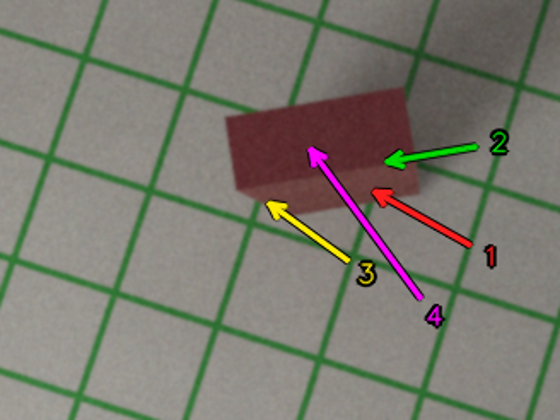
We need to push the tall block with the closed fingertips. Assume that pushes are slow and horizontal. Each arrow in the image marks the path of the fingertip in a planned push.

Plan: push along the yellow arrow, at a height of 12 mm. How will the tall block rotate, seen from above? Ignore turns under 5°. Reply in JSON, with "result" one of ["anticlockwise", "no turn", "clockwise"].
{"result": "clockwise"}
